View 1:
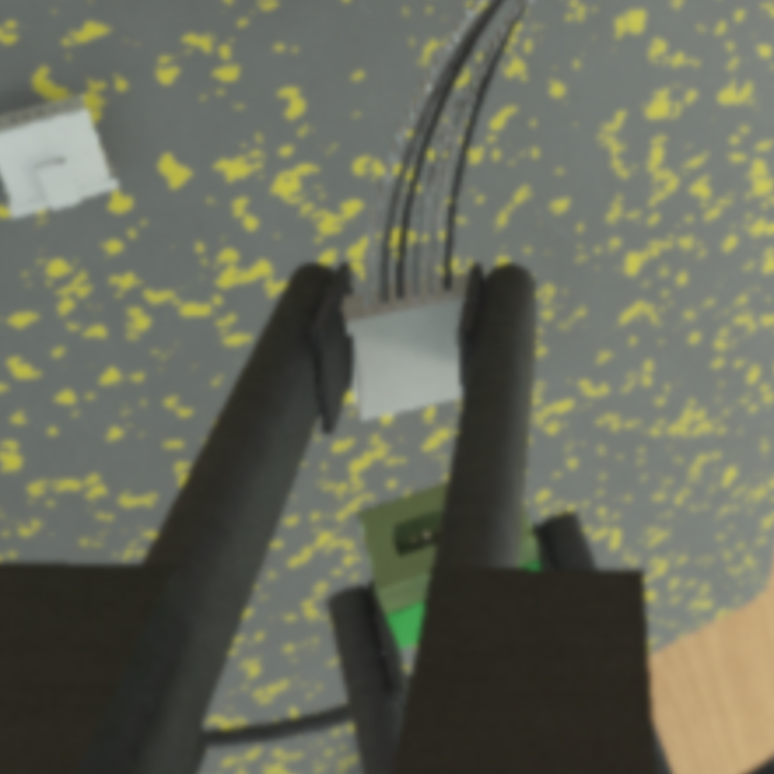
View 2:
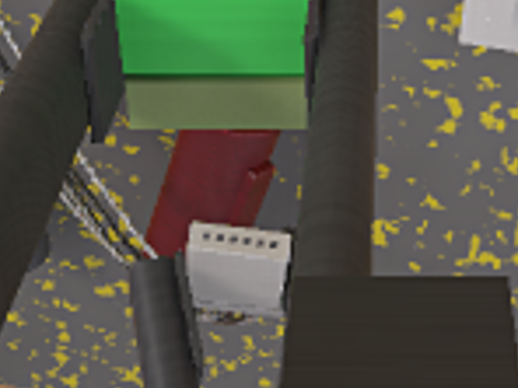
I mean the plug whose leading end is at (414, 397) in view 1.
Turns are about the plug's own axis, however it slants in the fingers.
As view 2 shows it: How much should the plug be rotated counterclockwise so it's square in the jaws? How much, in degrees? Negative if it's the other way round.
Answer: 21
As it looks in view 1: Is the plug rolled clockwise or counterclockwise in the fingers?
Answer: counterclockwise
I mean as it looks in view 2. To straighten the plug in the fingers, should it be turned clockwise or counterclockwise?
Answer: counterclockwise
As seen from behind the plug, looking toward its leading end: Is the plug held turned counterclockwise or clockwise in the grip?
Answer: counterclockwise
